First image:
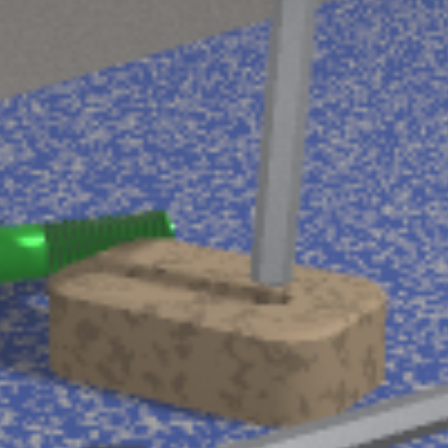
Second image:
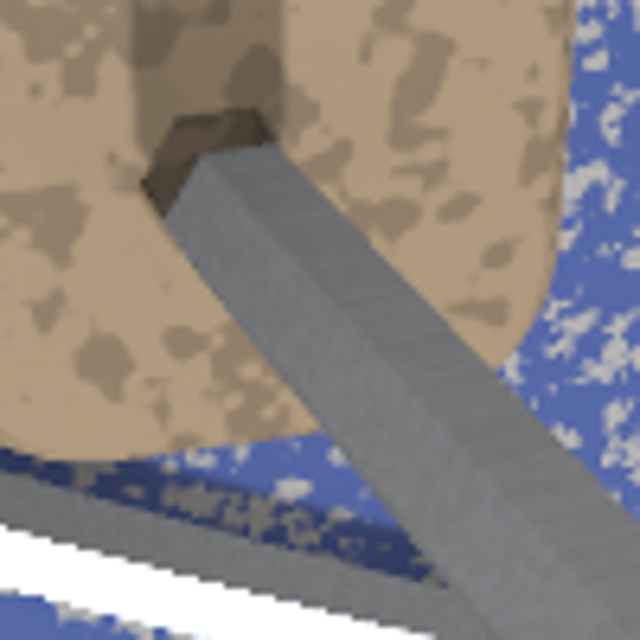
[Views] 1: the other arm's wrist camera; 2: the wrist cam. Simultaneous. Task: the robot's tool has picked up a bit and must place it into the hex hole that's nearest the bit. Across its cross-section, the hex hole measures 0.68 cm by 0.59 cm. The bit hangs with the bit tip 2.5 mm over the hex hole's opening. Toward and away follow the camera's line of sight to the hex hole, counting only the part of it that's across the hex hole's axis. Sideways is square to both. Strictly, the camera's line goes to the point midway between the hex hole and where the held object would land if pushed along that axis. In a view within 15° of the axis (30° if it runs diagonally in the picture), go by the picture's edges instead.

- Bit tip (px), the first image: [270, 282]
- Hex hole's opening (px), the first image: [270, 297]
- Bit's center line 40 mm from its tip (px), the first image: [293, 17]
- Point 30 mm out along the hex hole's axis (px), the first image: [273, 104]
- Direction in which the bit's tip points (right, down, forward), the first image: [-0.11, 0.98, 0.15]
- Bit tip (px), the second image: [233, 205]
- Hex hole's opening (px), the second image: [218, 179]
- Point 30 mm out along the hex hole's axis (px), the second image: [453, 587]
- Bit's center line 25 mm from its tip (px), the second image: [515, 527]
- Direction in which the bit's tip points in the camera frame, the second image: [-0.26, -0.31, 0.91]
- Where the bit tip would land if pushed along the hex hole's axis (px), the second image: [217, 179]
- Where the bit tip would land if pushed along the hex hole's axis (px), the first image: [270, 297]

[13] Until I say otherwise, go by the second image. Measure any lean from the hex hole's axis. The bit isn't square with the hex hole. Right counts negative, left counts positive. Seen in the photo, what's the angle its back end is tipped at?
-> -6.4°

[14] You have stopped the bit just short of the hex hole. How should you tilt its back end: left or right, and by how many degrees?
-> Left, 6.4°

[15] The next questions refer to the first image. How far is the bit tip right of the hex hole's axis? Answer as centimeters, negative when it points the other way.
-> 0.0
